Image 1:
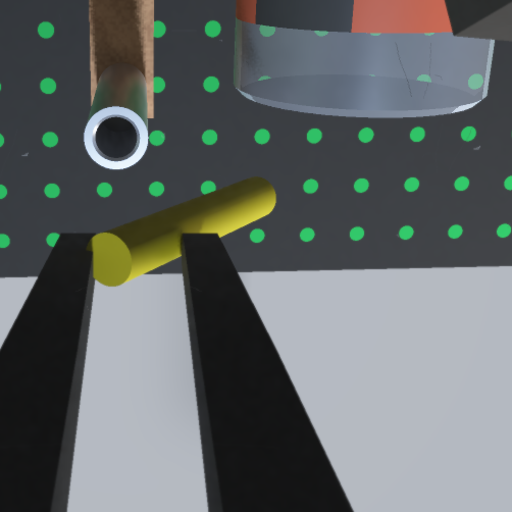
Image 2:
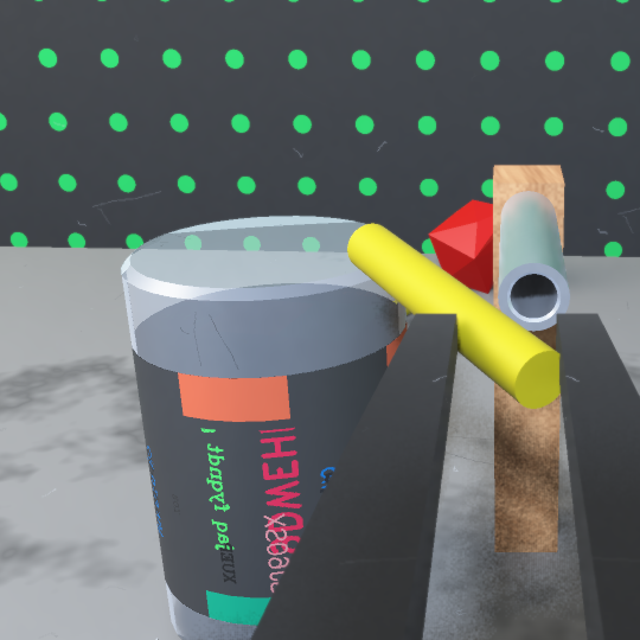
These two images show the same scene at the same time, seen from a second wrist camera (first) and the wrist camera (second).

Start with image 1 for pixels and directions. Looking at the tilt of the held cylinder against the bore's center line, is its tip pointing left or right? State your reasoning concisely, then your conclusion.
Tip at [256, 196]
50 mm back along its center line: [128, 251]
If it were straight, that would be at [298, 295]
The difference has a component of 159.3 px left
At about 6.45 px/mm, that's 159.3 / 6.45 = 24.7 mm
Its back end leans asin(24.7 / 50) = 30° that way, so its tip points right
So: right
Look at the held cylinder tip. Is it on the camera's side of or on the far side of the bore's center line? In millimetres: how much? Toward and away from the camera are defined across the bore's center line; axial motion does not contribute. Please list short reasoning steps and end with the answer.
Image 1: tip at [256, 196], bore at [116, 138]
Image 2: tip at [369, 246], bore at [534, 297]
Let g be the gap along the axis, d the offset away from image 1's camera, and s the offset to the right in image 1
s ≈ 26.5 mm
In image 1 it looks 8.4 mm out along the axis: 0.24 g + 0.92 d - 0.3 s = 8.4
In image 2 it looks -11.0 mm out along the axis: 0.33 g - 0.94 d + 0.11 s = -11.0
Solving: g = 4.9 mm, d = 16.5 mm
So: far side, 16.5 mm
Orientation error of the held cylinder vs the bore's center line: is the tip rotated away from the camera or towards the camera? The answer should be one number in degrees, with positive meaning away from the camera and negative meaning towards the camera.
12
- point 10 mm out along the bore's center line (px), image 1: [114, 150]
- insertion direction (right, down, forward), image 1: [0.00, -0.35, 0.94]
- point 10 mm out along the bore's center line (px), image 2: [535, 315]
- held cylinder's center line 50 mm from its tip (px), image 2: [519, 362]
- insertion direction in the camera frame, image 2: [0.00, -0.35, 0.94]
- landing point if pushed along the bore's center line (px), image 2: [373, 239]
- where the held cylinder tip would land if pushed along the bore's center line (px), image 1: [253, 189]
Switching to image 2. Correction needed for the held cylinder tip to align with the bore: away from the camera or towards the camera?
away
